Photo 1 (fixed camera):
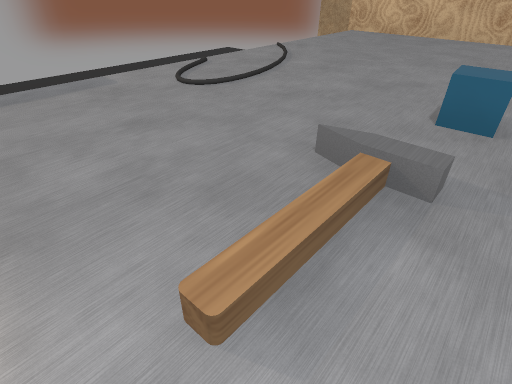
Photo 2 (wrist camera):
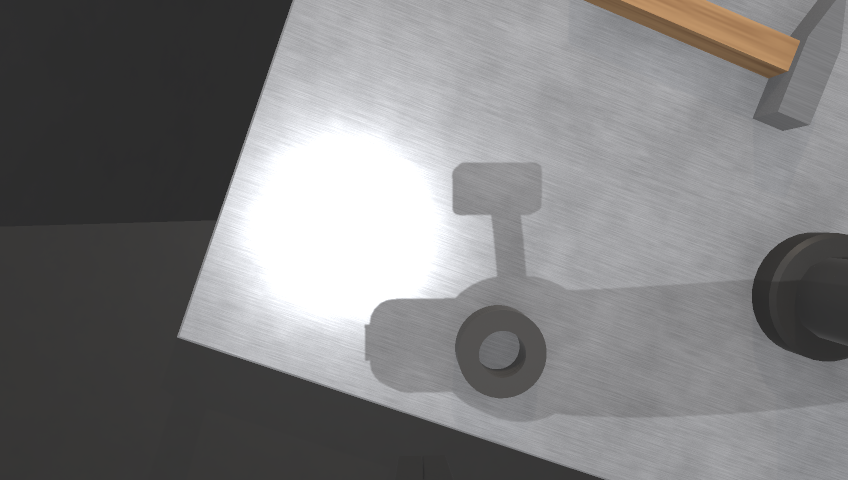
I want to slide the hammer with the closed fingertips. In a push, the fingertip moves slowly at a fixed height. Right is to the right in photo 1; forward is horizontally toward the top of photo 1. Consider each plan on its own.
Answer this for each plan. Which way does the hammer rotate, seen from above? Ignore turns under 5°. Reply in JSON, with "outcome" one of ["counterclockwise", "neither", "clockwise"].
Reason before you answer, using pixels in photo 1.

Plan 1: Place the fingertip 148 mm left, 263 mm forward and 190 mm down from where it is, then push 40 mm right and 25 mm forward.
Center of mass: (379, 165)
Path: (281, 201) to (343, 178)
Looking along the push, its line passes 1 mm right of the center of mass.
The fingertip meets that side 74° from head-on, so it slides along it, and the force ends up right of the center of mass.
That turns it counterclockwise.
Answer: {"outcome": "counterclockwise"}

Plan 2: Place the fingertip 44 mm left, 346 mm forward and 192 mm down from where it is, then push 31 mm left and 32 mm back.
Center of mass: (379, 165)
Path: (407, 144) to (381, 163)
Looking along the push, its line passes 2 mm right of the center of mass.
That leaves almost no lever to turn it.
Answer: {"outcome": "neither"}
